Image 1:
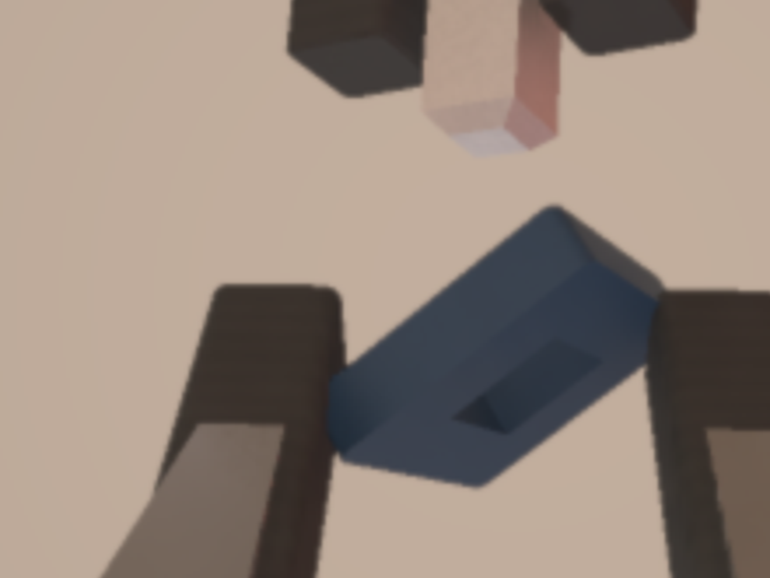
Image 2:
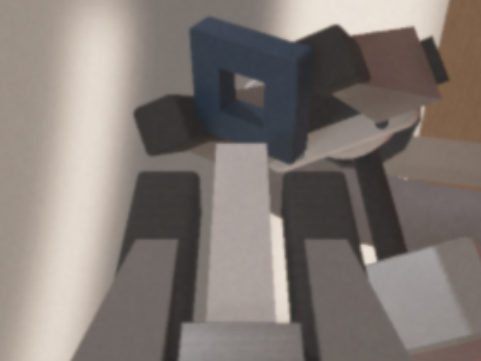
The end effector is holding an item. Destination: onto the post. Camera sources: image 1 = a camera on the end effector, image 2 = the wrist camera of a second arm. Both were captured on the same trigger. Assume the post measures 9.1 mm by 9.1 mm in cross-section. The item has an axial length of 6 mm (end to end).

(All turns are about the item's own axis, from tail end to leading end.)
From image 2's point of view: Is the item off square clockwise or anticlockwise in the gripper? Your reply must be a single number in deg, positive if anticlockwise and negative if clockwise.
-30
